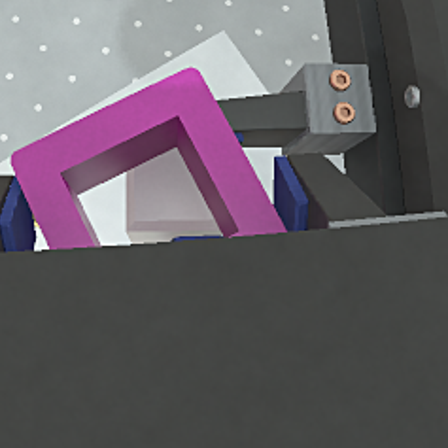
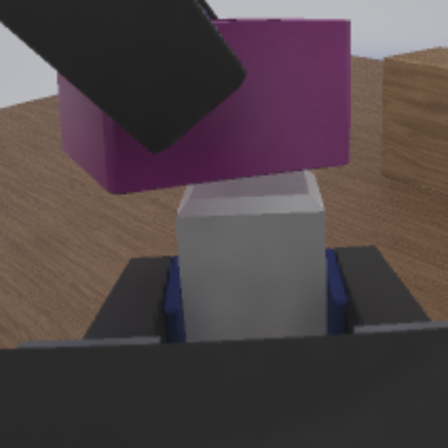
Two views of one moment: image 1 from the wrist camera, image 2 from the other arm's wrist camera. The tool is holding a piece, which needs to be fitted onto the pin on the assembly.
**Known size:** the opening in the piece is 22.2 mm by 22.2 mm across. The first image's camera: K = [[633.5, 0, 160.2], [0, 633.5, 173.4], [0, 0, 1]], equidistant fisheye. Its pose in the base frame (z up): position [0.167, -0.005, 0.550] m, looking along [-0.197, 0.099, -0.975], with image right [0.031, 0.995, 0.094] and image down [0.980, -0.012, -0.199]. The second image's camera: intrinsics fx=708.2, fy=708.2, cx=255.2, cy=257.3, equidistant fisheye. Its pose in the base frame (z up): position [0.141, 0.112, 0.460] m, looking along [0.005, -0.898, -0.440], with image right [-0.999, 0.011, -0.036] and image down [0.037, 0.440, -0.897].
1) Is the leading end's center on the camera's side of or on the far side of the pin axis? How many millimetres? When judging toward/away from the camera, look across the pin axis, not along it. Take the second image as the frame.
far side, 5.5 mm
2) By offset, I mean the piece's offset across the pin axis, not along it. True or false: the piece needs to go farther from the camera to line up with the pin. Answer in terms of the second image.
False
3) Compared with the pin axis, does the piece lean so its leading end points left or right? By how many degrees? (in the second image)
left, 1 degree
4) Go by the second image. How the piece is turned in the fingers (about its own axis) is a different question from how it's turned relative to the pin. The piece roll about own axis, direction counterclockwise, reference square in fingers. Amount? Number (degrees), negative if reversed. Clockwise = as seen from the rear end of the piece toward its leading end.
23
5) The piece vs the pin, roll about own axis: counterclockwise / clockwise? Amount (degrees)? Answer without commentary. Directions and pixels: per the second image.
counterclockwise, 26 degrees
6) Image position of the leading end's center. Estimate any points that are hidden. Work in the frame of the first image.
(151, 220)
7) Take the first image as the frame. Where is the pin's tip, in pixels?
(175, 179)
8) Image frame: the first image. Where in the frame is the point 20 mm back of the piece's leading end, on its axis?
(148, 203)
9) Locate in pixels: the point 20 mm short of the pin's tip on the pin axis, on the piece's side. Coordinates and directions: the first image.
(178, 158)
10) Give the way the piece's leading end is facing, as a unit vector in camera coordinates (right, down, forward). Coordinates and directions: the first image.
[0.01, 0.21, 0.98]
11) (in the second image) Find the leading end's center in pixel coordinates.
(194, 155)
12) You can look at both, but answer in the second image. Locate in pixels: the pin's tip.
(250, 181)
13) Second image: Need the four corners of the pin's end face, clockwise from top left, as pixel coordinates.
(199, 170), (302, 166), (309, 194), (189, 199)
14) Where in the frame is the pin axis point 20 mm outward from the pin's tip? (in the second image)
(244, 49)
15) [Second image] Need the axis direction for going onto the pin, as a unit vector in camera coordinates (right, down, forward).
[0.04, 0.93, 0.35]
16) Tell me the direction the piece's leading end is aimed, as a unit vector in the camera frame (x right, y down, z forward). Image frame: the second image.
[0.02, 0.94, 0.34]
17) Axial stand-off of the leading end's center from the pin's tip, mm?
3.3 mm
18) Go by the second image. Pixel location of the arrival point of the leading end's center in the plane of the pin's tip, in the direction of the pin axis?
(195, 176)
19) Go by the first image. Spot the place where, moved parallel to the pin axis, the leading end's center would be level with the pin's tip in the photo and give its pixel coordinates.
(152, 222)
